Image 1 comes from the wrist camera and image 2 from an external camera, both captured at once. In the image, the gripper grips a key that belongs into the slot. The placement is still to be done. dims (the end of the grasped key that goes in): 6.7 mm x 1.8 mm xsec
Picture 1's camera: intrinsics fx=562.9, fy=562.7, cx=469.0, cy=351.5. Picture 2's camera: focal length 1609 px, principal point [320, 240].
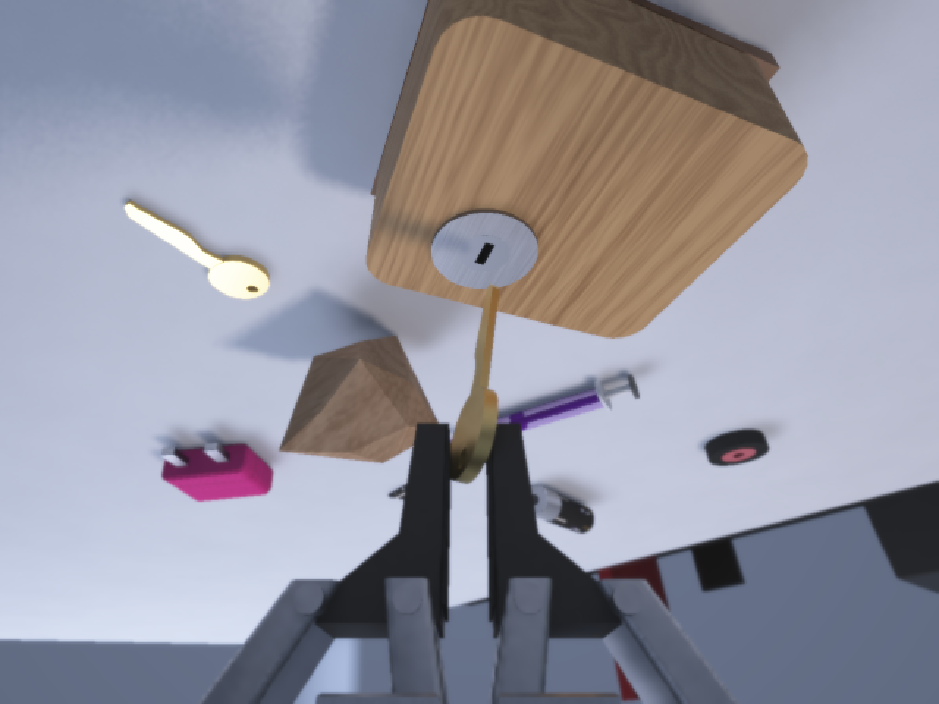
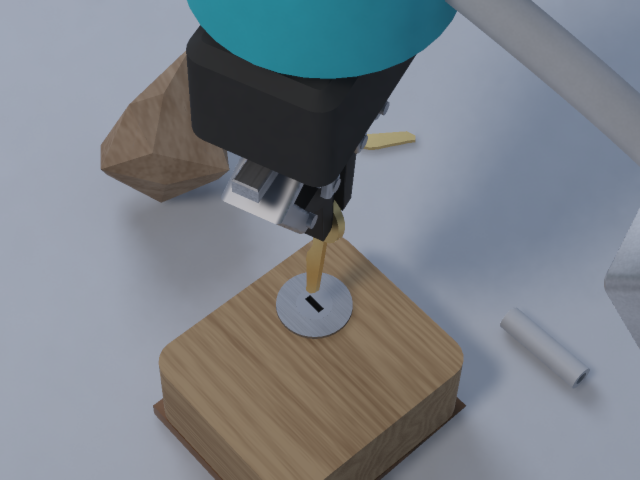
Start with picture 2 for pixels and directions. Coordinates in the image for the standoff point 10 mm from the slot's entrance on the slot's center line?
[314, 288]
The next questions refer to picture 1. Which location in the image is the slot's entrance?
[484, 253]
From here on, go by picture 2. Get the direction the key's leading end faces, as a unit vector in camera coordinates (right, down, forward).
[-0.10, 0.63, 0.77]
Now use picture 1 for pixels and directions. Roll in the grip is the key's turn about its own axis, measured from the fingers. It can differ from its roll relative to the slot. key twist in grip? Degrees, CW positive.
+21°
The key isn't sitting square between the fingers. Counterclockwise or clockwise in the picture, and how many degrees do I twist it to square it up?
Counterclockwise, 21°
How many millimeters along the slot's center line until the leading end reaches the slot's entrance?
10.0 mm
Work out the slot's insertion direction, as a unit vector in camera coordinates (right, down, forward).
[0.00, -0.82, 0.57]
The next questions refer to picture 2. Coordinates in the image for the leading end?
[309, 290]
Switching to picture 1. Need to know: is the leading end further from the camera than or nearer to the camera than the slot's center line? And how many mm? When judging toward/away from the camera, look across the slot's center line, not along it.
1.2 mm further
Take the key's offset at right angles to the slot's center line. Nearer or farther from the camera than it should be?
farther
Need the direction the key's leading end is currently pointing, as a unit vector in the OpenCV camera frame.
[0.12, -0.80, 0.59]
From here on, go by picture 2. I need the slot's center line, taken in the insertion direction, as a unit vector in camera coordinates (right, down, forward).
[-0.02, 0.56, 0.83]
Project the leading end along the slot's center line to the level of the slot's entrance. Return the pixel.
[309, 306]
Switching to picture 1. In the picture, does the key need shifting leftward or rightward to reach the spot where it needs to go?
It needs shifting leftward.
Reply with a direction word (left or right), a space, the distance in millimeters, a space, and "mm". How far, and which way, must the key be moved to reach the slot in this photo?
left 1.5 mm
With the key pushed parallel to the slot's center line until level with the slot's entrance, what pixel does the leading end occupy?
[490, 257]
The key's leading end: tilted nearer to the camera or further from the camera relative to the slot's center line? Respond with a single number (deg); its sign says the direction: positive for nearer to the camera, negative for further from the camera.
-2
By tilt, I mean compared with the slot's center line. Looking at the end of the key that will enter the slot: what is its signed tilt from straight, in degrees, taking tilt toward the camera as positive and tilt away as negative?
-2°
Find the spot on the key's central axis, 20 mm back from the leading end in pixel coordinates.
[482, 354]
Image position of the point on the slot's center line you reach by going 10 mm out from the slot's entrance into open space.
[485, 284]
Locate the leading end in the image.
[491, 287]
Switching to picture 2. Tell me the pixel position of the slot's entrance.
[314, 303]
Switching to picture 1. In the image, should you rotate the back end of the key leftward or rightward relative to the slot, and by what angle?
Rightward, 7°
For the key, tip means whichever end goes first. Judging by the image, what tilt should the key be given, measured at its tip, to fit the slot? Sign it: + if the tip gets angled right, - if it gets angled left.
-7°
